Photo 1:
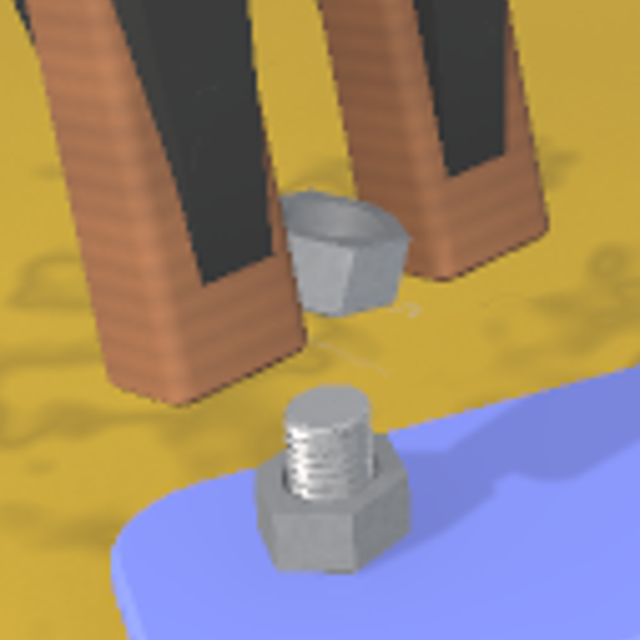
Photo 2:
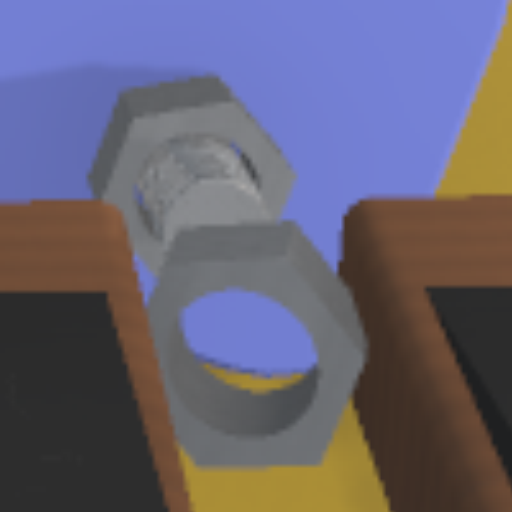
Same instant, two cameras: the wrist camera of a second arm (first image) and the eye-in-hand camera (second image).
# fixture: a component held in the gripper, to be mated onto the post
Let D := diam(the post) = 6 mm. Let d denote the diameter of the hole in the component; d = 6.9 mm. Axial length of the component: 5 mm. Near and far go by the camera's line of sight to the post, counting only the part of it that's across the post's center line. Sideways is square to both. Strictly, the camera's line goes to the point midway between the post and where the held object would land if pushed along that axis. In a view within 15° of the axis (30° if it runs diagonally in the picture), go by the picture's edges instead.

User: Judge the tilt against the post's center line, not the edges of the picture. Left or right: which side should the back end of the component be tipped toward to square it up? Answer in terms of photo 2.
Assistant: Right
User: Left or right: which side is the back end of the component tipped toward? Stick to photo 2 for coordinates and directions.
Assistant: Left
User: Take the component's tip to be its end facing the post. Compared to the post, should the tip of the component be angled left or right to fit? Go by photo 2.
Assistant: Left.
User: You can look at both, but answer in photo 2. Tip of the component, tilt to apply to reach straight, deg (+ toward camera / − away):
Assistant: 9°
